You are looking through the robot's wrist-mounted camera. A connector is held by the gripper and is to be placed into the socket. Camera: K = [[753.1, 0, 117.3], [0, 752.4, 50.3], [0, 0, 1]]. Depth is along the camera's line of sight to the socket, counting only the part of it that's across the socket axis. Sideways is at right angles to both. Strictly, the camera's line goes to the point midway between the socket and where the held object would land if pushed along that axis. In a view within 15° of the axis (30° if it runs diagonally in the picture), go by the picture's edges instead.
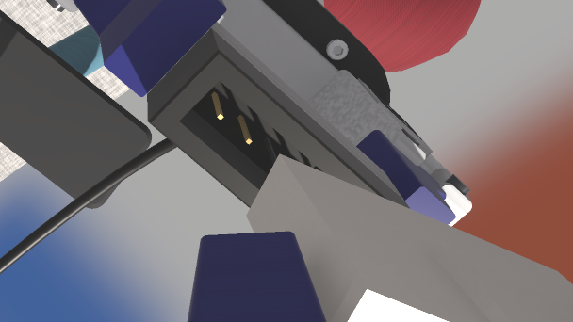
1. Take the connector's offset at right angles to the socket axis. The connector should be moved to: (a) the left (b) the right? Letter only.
a
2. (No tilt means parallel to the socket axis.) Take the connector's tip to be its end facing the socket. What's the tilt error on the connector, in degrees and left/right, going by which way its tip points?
5° left
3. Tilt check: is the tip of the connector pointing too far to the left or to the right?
left
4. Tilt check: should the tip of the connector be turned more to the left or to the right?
right
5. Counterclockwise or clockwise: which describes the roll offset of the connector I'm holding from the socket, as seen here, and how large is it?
Counterclockwise, 17°.
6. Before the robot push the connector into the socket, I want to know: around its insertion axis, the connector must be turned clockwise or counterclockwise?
Clockwise
